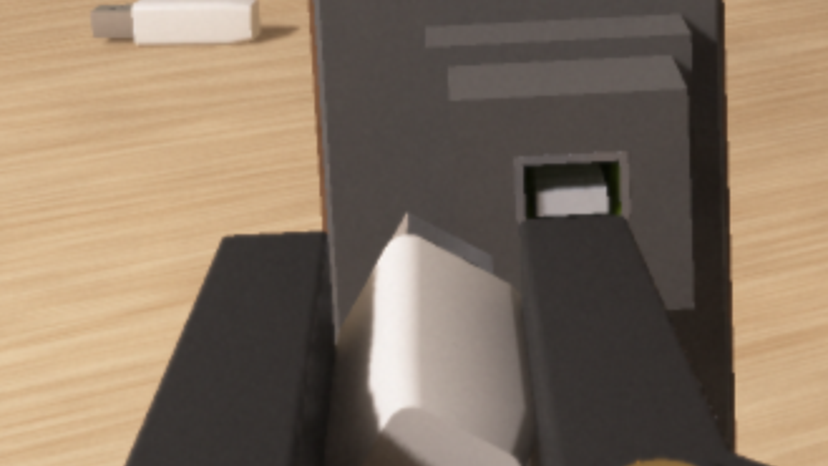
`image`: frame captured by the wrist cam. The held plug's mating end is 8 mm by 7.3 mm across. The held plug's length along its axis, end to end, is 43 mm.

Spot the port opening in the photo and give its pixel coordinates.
[572, 205]
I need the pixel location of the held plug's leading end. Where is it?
[428, 269]
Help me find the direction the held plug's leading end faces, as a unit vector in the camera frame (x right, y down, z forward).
[-0.01, -0.18, 0.98]
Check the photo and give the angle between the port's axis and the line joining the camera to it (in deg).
18 degrees
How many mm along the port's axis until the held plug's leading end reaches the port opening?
15 mm
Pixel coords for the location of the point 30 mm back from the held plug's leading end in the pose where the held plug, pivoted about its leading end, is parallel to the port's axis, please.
[429, 411]
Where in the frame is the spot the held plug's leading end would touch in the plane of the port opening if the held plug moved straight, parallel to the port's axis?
[428, 213]
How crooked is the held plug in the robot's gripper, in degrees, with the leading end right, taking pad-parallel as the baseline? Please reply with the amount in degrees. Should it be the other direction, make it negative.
0
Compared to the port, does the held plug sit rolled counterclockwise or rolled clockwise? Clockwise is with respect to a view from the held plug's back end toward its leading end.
Clockwise
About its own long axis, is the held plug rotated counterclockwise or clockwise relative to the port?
Clockwise
